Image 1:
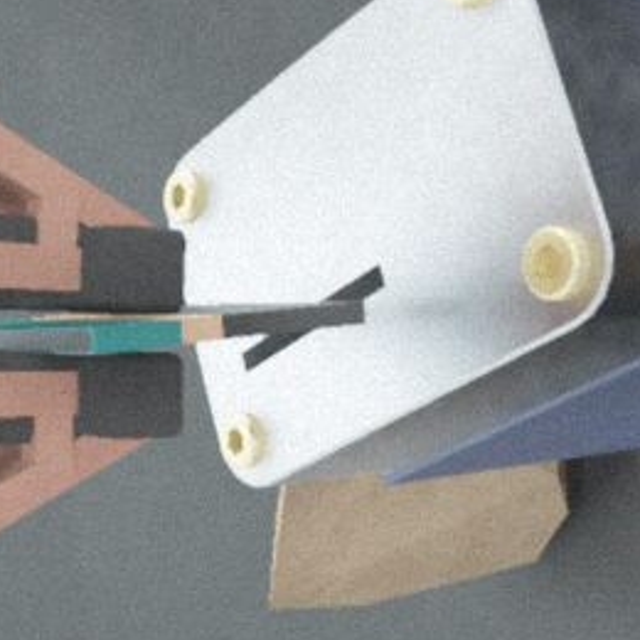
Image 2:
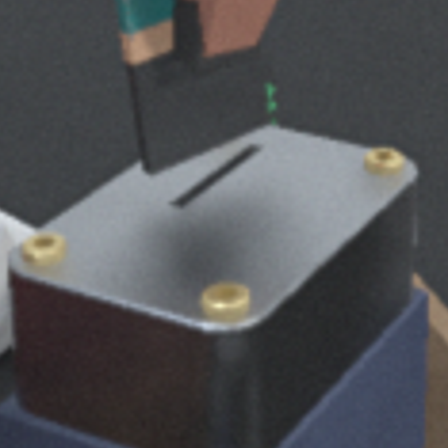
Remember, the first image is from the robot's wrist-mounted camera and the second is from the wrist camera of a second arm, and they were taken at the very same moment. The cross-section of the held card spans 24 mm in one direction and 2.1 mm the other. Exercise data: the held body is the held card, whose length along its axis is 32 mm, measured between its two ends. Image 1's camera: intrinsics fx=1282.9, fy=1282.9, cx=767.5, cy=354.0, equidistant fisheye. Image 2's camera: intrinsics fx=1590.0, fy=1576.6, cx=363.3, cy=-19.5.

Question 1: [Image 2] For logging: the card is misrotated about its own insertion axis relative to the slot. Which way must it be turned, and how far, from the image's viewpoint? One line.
counterclockwise 22.4 degrees
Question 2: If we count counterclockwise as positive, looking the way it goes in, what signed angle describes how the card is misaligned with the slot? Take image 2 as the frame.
-22.4°
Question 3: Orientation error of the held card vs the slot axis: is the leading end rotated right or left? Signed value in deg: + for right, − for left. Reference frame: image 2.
6.4
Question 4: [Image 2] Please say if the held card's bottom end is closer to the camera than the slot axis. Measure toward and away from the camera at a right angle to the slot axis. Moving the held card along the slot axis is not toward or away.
yes
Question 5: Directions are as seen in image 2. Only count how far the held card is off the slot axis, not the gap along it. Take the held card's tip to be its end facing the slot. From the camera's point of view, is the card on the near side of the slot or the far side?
The near side.
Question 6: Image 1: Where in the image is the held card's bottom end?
[277, 313]
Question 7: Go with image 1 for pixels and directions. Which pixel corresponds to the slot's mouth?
[308, 321]
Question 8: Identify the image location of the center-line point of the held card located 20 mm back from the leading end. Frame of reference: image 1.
[120, 328]
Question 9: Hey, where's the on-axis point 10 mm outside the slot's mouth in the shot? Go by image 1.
[232, 322]
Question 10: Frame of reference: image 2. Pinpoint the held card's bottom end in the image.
[212, 147]
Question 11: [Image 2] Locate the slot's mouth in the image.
[218, 174]
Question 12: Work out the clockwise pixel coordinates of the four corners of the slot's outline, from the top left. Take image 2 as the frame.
[167, 204], [251, 143], [264, 147], [182, 208]
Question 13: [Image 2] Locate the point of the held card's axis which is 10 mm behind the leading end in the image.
[204, 87]
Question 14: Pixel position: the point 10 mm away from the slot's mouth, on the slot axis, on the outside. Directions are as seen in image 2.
[217, 115]
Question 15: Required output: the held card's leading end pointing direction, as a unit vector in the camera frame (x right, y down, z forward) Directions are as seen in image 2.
[0.09, 0.94, 0.34]
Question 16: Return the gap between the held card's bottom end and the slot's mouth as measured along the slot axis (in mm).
5.5
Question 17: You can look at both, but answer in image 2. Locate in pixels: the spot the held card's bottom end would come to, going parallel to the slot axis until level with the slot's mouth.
[212, 179]
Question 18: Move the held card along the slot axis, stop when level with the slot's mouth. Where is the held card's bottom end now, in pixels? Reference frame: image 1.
[318, 312]
